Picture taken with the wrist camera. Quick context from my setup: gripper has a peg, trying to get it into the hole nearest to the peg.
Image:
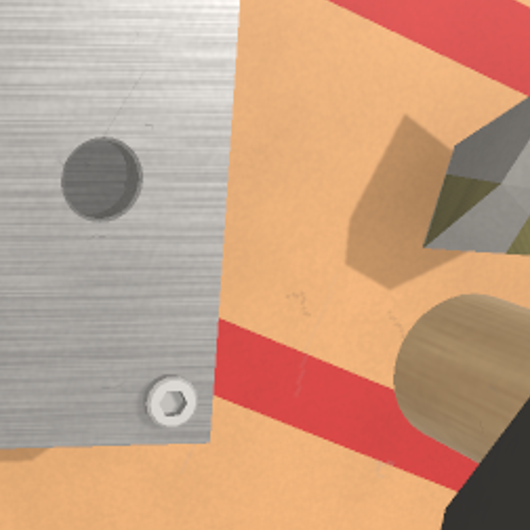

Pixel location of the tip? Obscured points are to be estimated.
(453,363)
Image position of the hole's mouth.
(102,180)
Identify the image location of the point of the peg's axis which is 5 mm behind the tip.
(501,384)
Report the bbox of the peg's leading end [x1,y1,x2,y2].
[402, 310, 503, 415]
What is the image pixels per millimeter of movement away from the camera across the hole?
8.5
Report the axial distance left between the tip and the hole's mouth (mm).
86.6
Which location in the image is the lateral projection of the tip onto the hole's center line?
(487,309)
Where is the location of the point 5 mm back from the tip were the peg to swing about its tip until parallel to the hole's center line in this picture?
(497,382)
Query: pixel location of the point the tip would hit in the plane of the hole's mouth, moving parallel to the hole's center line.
(86,207)
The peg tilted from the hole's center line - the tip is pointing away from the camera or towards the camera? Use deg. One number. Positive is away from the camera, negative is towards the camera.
-3
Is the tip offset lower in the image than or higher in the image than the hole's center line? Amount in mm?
3.5 mm lower
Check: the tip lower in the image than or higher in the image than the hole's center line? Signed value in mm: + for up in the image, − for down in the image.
-3.5
